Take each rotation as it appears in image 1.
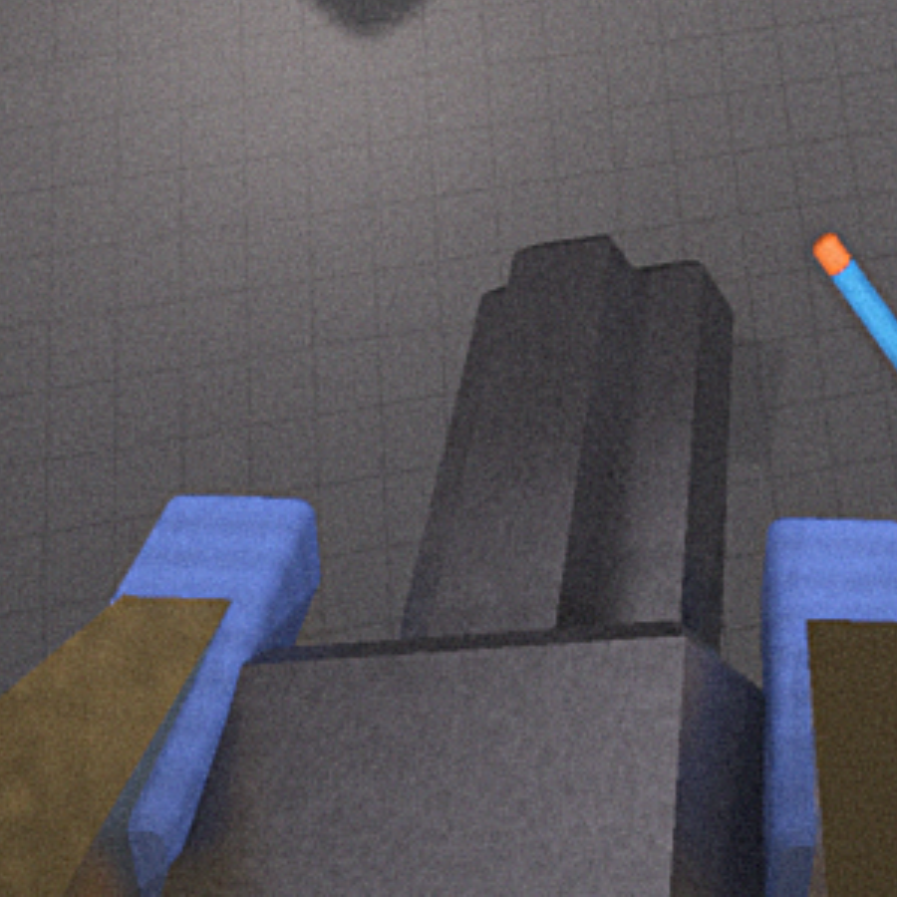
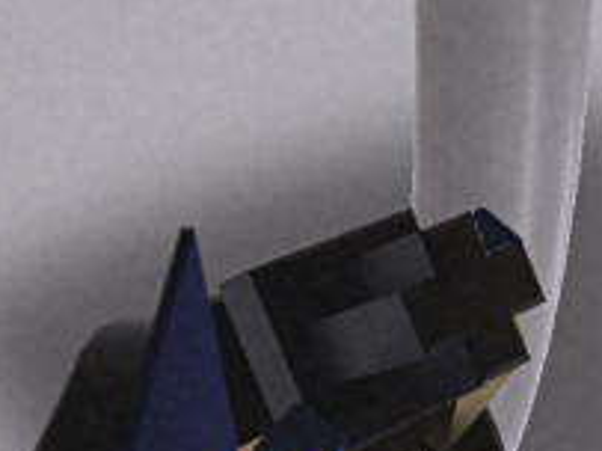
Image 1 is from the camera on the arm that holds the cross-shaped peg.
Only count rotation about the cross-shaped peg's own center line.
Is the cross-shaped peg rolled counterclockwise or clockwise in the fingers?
Counterclockwise
